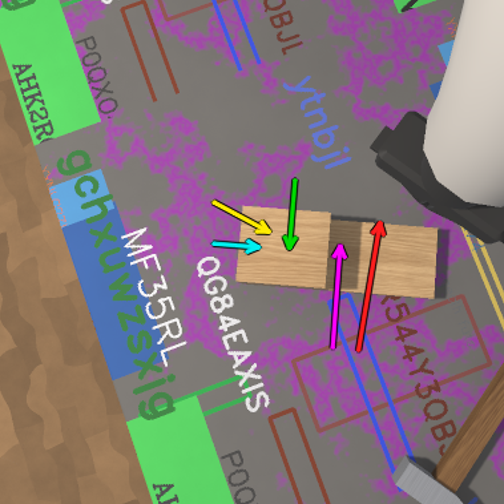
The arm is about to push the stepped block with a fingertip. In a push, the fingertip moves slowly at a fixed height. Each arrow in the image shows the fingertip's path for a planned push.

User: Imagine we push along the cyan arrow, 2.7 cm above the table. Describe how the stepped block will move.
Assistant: It slides along with almost no turn.
